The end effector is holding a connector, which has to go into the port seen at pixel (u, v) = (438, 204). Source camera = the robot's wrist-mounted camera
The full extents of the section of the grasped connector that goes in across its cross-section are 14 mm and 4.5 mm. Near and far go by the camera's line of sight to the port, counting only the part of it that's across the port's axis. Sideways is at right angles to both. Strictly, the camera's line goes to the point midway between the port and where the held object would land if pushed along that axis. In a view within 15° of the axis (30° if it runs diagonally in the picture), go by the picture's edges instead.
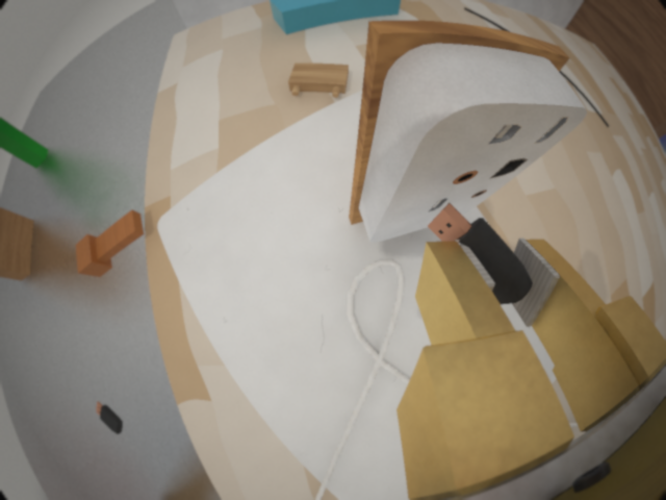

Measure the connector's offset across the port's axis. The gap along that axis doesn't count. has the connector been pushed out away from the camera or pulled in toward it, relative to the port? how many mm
pulled in toward the camera, 34 mm
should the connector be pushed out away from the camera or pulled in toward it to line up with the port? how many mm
pushed out away from the camera, 34 mm
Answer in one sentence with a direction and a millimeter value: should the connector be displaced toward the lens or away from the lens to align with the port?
It should be displaced 34 mm away from the lens.
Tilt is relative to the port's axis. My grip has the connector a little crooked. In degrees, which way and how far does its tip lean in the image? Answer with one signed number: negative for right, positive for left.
25°
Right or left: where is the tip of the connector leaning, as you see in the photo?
left
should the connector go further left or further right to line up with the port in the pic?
further right
